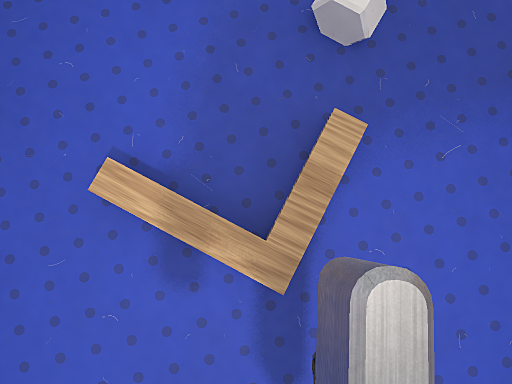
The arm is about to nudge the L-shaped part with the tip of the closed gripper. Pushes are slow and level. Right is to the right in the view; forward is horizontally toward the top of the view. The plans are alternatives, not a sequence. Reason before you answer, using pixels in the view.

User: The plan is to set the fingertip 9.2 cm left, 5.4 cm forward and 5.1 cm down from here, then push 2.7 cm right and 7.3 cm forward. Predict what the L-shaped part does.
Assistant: Center of mass: (245, 208)
Path: (191, 269) to (225, 181)
Looking along the push, its line passes 2.5 cm left of the center of mass.
Pushing on the left turns it clockwise.
Answer: It slides, and turns clockwise by about 30° (seen from above).

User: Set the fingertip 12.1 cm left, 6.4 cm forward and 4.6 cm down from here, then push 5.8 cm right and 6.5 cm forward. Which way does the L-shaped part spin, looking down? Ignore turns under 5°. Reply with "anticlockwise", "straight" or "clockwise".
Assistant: Center of mass: (245, 208)
Path: (154, 256) to (227, 177)
Looking along the push, its line passes 2.9 cm left of the center of mass.
Pushing on the left turns it clockwise.
Answer: clockwise

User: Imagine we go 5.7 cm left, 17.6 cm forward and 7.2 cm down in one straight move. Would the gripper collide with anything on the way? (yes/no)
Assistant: Path of the gripper's tip: (316, 362) to (236, 132)
Height above the table: 5.6 cm to -1.6 cm
After 7.2 cm, a finger hits the L-shaped part at (284, 253).
Answer: yes
